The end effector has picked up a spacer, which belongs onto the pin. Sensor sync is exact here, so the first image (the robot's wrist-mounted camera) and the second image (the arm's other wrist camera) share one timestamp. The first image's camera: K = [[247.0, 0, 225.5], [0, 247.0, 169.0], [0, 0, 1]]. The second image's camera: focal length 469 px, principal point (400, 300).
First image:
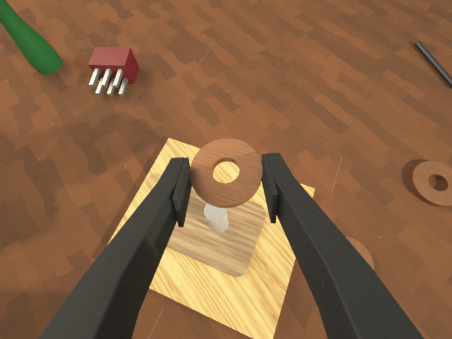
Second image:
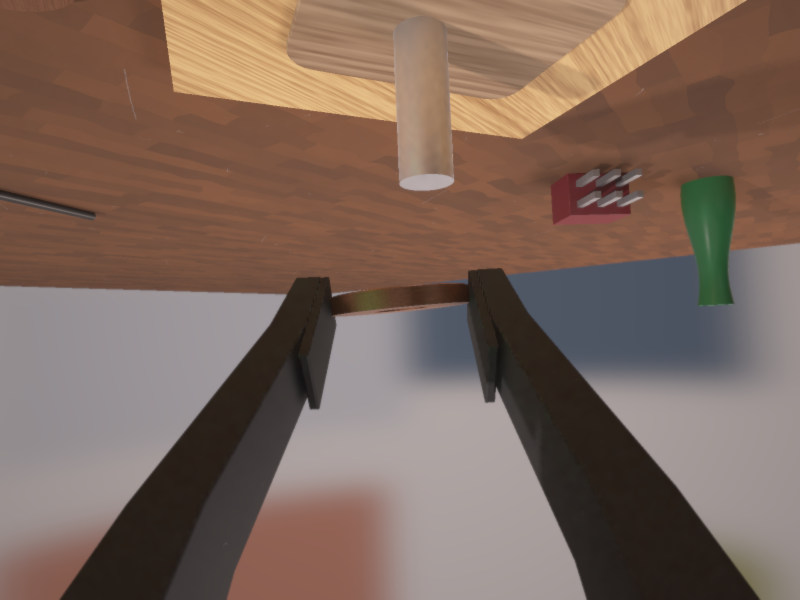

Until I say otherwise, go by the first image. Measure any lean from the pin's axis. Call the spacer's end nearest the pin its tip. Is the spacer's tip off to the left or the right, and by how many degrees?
The right, 3°
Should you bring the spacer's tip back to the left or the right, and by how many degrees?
The left, 3°
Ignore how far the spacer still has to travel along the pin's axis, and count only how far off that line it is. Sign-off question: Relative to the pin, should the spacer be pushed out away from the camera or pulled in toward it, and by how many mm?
In toward the camera, 11.7 mm
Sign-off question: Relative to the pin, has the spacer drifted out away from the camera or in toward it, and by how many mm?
Out away from the camera, 11.7 mm
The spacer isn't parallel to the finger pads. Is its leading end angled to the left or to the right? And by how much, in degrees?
Right, 3°
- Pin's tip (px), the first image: (215, 210)
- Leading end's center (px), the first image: (226, 173)
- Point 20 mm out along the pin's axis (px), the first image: (212, 201)
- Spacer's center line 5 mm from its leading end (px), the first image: (225, 170)
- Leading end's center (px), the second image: (399, 291)
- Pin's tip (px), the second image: (426, 182)
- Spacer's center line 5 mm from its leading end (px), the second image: (400, 309)
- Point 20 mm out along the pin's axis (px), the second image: (430, 260)
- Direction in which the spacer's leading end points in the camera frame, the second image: [-0.10, -0.99, 0.05]
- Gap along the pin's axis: 26.7 mm
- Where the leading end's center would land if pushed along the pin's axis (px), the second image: (395, 198)
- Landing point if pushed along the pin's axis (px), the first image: (228, 189)
